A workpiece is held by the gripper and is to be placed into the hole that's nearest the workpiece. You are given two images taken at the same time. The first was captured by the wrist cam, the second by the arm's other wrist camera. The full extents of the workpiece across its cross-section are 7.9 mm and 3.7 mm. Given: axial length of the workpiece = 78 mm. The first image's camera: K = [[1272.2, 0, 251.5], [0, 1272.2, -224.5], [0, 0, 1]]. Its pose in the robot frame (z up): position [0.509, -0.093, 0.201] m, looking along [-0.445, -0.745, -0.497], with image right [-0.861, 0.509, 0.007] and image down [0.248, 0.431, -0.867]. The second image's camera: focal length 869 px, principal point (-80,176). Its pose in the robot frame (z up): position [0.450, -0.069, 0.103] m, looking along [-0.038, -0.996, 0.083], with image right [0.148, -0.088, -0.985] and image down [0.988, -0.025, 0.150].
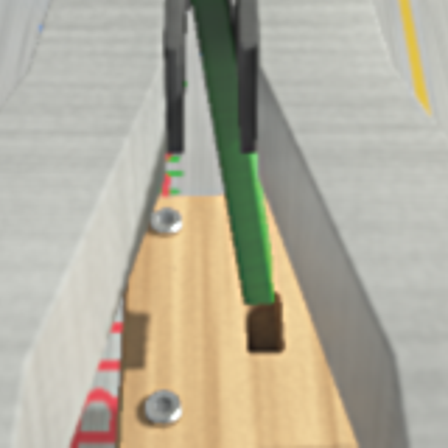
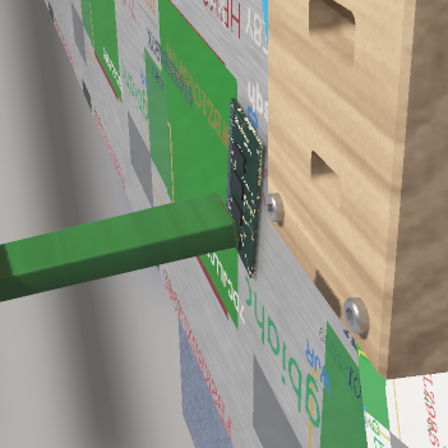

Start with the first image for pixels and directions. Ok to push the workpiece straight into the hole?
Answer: Not yet. Swing the workpiece's back end 7° to the right, pivoting on its tip. Shift the workpiece 1 mm to the right and 4 mm further from the camera. Then push it straight in.
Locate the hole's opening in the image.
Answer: (264,322)
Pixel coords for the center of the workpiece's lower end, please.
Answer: (258,278)
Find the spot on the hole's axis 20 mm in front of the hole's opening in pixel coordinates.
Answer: (266,211)
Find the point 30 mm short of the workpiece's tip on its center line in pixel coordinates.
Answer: (227,88)
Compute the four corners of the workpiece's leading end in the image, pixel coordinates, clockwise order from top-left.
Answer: (245,255), (268,253), (271,302), (246,305)
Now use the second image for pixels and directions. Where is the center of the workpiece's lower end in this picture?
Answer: (228,218)
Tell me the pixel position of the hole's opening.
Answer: (325,180)
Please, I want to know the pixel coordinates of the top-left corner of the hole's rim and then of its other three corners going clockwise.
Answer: (311,147), (341,179), (339,214), (310,180)
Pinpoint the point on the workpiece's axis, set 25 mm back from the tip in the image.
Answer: (30,265)
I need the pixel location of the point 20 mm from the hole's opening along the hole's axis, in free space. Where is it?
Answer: (164,203)
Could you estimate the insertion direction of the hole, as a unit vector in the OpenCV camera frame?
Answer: [0.99, -0.15, -0.08]
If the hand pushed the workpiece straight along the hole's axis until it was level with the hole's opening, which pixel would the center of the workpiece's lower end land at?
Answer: (337,202)
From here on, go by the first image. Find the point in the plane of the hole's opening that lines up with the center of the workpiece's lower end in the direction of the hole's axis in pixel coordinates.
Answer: (257,350)
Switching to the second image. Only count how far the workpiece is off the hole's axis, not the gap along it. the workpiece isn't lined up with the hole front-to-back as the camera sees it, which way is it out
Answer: forward, toward the camera
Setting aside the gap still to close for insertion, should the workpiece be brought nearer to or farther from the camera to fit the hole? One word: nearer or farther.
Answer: farther
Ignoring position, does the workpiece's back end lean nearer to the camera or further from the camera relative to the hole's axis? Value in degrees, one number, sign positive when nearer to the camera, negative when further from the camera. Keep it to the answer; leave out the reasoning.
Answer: -4
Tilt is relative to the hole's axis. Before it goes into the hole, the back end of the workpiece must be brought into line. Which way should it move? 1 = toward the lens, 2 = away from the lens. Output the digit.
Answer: 1
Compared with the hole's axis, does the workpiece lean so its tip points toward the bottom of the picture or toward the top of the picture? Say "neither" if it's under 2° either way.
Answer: up
